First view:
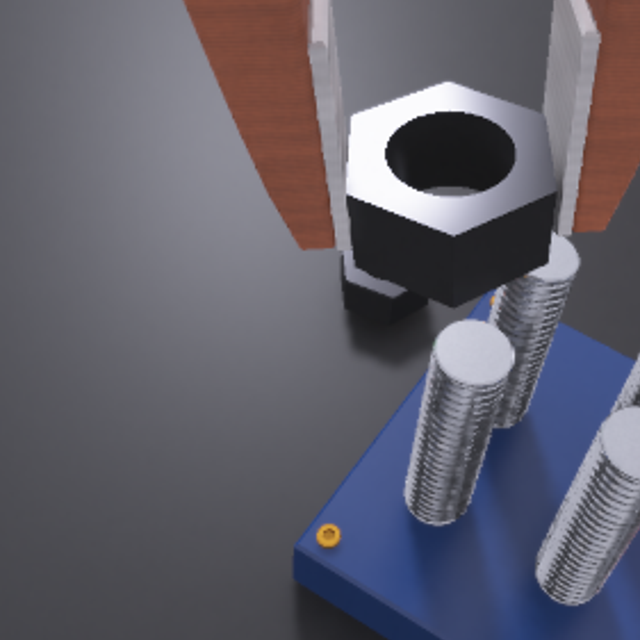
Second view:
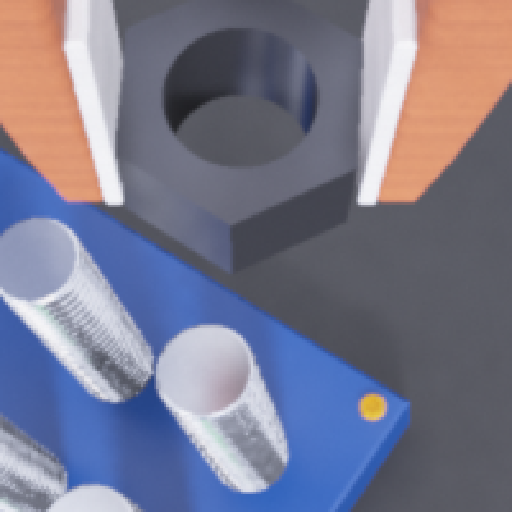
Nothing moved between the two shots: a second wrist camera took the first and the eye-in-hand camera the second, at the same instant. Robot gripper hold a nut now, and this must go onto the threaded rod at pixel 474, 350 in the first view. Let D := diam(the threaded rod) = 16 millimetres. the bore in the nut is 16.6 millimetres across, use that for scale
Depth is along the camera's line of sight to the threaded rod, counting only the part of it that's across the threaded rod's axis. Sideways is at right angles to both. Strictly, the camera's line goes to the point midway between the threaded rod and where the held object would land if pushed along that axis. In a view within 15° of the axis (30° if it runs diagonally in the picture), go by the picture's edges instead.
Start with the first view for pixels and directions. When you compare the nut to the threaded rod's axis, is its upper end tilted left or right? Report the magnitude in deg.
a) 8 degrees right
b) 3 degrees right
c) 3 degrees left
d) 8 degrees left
d
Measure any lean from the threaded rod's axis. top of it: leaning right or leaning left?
left
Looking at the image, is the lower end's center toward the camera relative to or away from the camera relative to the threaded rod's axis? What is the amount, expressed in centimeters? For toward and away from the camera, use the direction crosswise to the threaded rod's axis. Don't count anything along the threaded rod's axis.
toward, 1.43 cm
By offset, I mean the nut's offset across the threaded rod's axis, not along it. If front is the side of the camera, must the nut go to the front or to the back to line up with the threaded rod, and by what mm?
To the back, 14.3 mm.
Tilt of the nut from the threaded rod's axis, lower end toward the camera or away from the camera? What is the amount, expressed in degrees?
away, 2 degrees
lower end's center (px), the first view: (450, 227)
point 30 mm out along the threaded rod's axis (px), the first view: (503, 240)
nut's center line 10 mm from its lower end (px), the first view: (450, 173)
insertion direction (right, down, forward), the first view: [-0.17, 0.66, 0.73]
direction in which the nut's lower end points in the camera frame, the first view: [-0.04, 0.67, 0.74]
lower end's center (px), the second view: (240, 158)
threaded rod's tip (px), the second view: (204, 370)
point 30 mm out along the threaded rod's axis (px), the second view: (166, 300)
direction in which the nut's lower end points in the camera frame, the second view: [0.00, 0.24, 0.97]
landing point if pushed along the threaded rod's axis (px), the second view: (278, 296)
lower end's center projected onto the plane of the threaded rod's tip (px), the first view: (416, 403)
